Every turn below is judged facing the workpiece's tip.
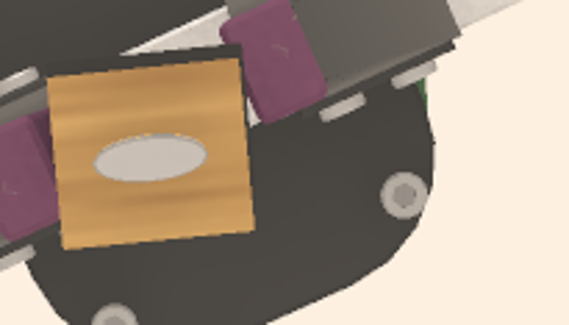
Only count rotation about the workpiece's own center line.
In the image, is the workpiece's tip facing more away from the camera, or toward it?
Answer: toward
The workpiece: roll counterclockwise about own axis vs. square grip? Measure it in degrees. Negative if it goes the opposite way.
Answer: -19
